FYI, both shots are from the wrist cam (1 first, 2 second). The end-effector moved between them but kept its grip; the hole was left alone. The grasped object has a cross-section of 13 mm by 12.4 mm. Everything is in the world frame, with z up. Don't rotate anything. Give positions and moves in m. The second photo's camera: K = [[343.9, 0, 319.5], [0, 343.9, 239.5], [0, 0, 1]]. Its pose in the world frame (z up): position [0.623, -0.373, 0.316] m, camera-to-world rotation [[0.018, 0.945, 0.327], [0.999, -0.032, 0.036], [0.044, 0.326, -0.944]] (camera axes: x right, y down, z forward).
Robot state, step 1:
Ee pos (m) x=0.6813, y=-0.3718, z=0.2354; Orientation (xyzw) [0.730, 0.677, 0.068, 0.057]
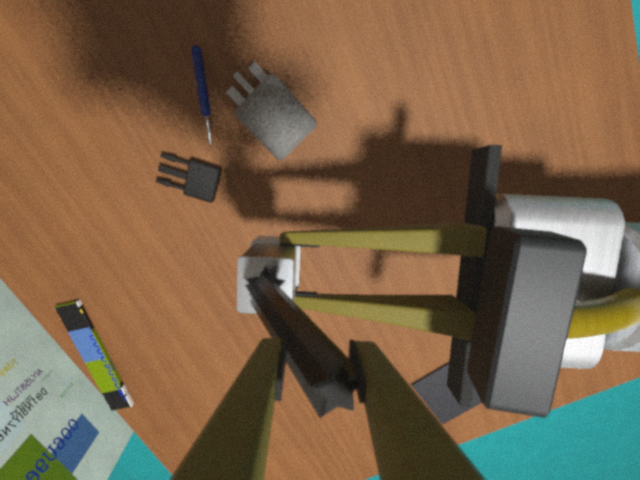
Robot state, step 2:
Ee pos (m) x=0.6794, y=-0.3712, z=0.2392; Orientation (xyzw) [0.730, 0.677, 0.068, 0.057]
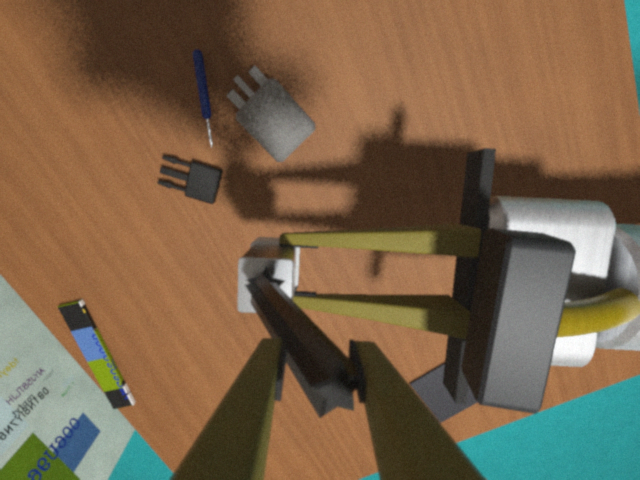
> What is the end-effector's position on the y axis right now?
-0.3712

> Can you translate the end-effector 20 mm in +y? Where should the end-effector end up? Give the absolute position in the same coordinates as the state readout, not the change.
x=0.6794, y=-0.3512, z=0.2392

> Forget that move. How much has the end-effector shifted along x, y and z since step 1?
x=-0.0019, y=0.0006, z=0.0038
